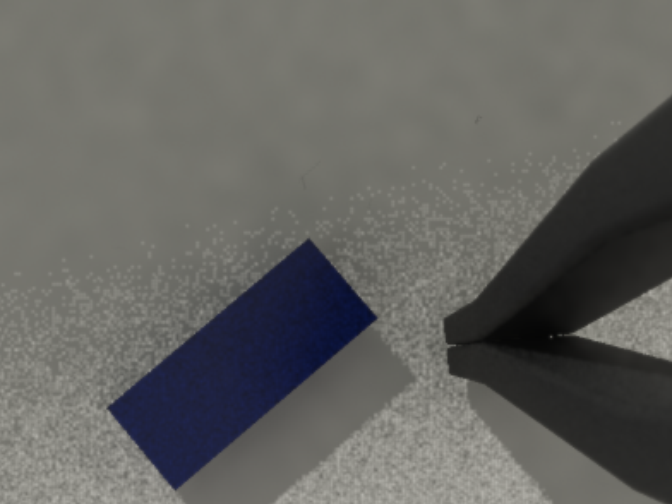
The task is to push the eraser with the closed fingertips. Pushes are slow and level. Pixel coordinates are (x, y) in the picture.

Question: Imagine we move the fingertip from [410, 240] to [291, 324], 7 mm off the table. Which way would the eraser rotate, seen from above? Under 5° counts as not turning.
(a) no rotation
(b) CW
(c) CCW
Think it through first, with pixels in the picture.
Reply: In the picture, it goes mostly left.
The center of mass is at [241, 363].
The push's line passes through the center of mass.
Pushing left, through the center of mass, slides it with almost no turn.
Answer: a
